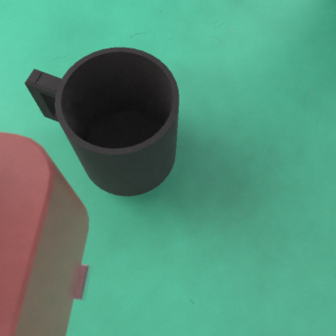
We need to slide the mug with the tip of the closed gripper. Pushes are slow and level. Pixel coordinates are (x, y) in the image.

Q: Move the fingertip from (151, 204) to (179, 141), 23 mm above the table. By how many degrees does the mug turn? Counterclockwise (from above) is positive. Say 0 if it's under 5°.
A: 40
